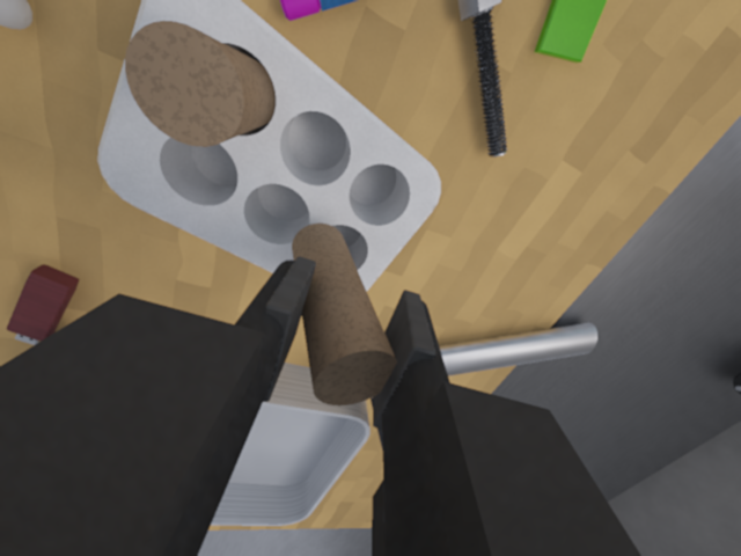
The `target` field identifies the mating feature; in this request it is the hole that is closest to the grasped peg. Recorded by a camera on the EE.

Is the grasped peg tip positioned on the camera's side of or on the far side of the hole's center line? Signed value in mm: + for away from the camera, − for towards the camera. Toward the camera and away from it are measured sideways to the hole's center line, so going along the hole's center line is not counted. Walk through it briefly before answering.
Tip at (318,246), hole at (340,251)
Gap along the axis ≈ 1.9 mm
Pushed straight in, it lands at (318,244)
Its miss has a component of 7.1 px towards the camera
Scale that way ≈ 2.45 px/mm
Offset = 7.1 / 2.45 = 2.9 mm
=> -2.9

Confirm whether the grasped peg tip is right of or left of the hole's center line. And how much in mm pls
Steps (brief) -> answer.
Tip at (318,246), hole at (340,251)
Gap along the axis ≈ 1.9 mm
Pushed straight in, it lands at (318,244)
Its miss has a component of 21.0 px left
Scale that way ≈ 2.74 px/mm
Offset = 21.0 / 2.74 = 7.7 mm
=> Left, 7.7 mm

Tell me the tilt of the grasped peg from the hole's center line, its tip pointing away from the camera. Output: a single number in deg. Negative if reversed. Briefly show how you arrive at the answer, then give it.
If it were straight, the grasped peg would be seen about 26° from end-on
It's seen about 32° from end-on
Its tail end leans 32 - 26 = 6° away from the camera, so its tip points towards the camera
=> -6

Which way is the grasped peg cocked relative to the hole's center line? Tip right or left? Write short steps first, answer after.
Tip at (318,246)
50 mm back along its center line: (351,358)
If it were straight, that would be at (313,348)
The difference has a component of 37.4 px right
At about 4.58 px/mm, that's 37.4 / 4.58 = 8.2 mm
Its tail end leans asin(8.2 / 50) = 9° that way, so its tip points left
=> Left

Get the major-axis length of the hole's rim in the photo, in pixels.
57 px

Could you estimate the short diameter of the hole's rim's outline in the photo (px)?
51 px

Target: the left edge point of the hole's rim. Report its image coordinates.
(310,251)

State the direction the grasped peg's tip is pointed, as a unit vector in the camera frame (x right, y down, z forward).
[-0.30, -0.59, 0.75]

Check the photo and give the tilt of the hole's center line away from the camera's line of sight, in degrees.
27 deg

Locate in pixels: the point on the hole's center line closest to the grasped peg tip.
(340,253)

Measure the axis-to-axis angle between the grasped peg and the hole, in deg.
11 deg

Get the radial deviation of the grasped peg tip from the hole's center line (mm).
8.2 mm
